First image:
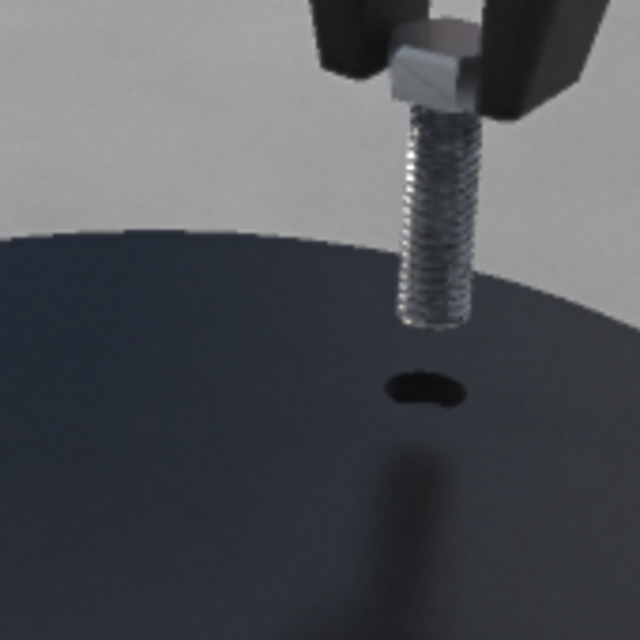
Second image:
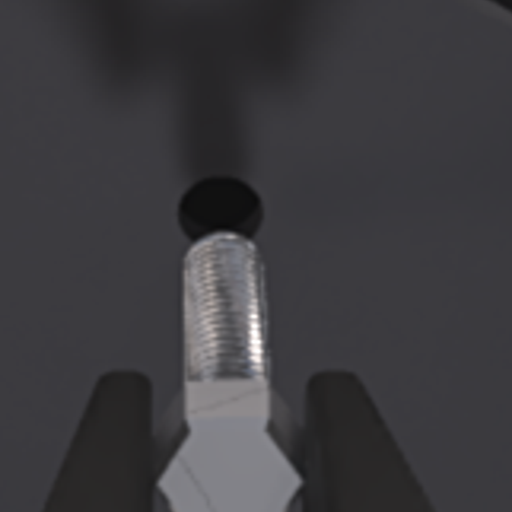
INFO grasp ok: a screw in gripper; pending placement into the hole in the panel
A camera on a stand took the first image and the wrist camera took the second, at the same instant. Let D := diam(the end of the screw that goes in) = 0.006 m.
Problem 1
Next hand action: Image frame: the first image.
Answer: It's lined up and straight, so push it straight in.
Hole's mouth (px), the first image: (425, 390)
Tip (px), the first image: (432, 316)
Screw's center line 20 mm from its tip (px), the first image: (448, 87)
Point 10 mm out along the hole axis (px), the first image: (436, 281)
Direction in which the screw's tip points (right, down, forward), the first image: [-0.05, 0.92, 0.38]
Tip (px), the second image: (223, 264)
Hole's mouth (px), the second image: (220, 213)
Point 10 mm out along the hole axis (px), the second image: (225, 289)
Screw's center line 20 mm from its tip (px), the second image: (228, 439)
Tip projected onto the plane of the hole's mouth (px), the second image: (220, 213)
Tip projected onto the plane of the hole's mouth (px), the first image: (425, 390)
